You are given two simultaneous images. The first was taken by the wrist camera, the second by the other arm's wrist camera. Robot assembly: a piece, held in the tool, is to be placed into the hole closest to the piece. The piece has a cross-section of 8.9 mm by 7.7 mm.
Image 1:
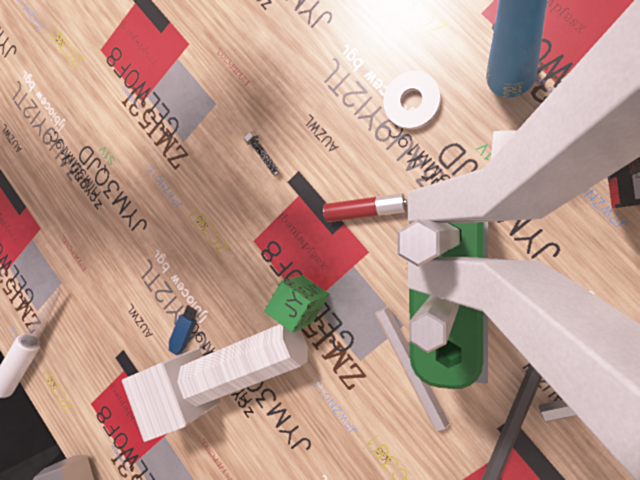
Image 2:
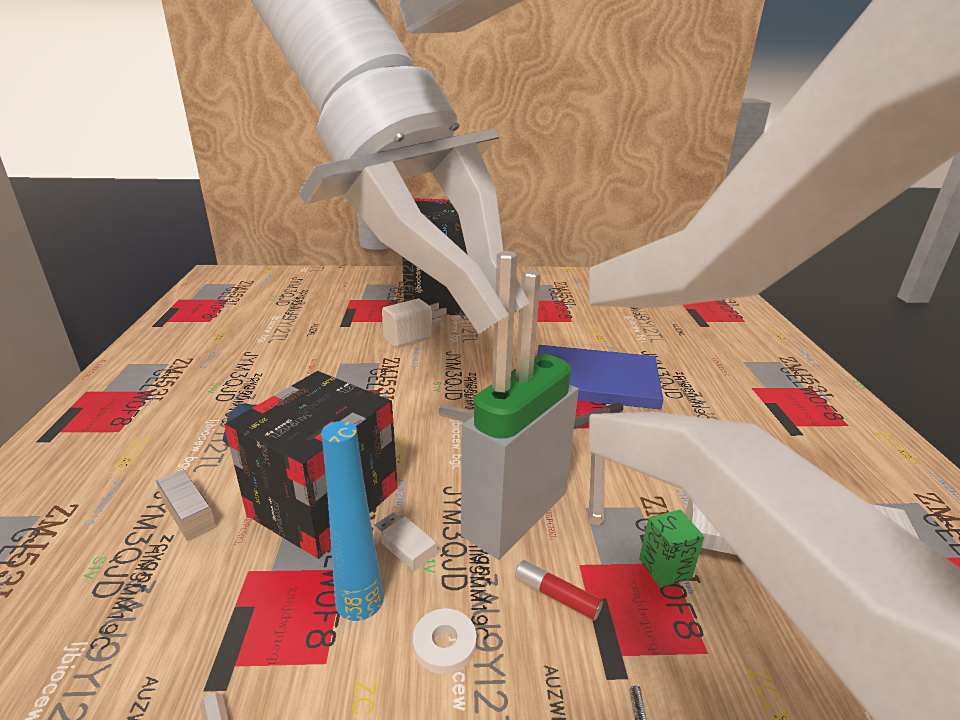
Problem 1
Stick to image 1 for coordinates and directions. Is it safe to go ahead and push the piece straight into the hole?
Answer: Yes. It's lined up and straight, so push it straight in.
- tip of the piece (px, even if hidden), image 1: (447, 236)
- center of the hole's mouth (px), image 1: (448, 236)
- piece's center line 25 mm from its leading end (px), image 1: (439, 238)
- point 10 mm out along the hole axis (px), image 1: (445, 237)
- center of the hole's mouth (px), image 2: (500, 394)
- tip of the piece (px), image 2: (500, 388)
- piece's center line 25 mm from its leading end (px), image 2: (503, 343)
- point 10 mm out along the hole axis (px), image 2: (501, 376)
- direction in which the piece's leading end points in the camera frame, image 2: [-0.02, 0.87, 0.50]
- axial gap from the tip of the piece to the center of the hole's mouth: 3 mm
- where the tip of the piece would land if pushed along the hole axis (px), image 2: (500, 394)
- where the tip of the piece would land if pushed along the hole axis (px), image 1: (448, 236)
